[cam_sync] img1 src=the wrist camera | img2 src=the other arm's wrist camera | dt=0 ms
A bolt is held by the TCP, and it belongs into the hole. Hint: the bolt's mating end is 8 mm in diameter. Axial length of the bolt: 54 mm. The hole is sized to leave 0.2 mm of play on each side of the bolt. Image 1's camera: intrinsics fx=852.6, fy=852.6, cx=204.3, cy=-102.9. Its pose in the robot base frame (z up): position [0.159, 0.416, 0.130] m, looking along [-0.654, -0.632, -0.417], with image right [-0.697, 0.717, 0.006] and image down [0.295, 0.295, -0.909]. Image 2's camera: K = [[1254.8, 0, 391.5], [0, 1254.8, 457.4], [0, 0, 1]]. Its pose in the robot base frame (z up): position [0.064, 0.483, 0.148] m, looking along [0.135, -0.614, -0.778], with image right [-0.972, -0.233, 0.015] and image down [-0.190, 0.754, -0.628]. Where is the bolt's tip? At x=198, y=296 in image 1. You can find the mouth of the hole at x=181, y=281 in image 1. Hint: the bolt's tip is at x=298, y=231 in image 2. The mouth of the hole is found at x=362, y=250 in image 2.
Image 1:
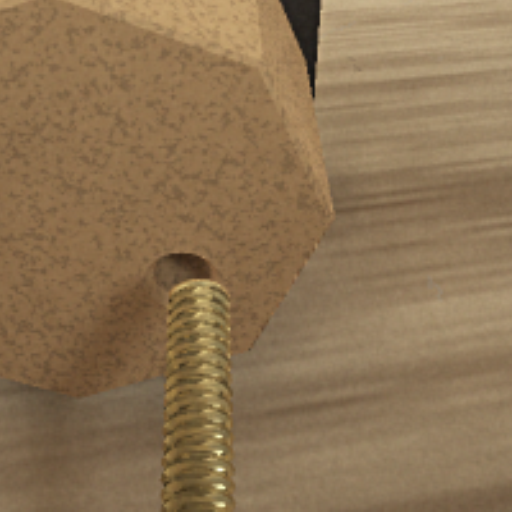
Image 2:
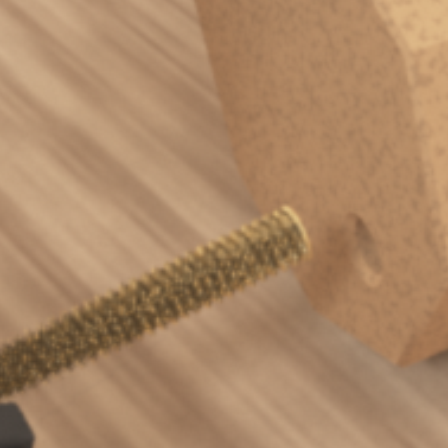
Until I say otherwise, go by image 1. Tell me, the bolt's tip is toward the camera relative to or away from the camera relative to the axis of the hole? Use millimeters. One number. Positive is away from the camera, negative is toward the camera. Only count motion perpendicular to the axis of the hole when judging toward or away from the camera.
-10
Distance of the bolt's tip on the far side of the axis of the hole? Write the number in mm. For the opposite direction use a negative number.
-10
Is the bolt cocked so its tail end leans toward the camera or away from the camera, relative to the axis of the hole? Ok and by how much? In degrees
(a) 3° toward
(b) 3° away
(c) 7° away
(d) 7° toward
c
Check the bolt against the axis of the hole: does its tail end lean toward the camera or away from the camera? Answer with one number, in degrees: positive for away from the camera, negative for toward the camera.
7
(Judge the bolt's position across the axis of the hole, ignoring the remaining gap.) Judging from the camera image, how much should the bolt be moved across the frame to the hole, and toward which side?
2 mm toward the left
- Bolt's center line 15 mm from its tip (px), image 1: x=198, y=419
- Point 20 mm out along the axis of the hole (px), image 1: x=178, y=416
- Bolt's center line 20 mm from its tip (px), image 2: x=162, y=297
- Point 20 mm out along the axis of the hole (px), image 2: x=235, y=299
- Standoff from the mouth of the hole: 11 mm
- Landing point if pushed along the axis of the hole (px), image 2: x=371, y=204
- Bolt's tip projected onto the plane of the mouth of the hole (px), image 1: x=199, y=229
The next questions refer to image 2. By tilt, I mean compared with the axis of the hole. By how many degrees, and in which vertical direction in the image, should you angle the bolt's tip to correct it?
5° down
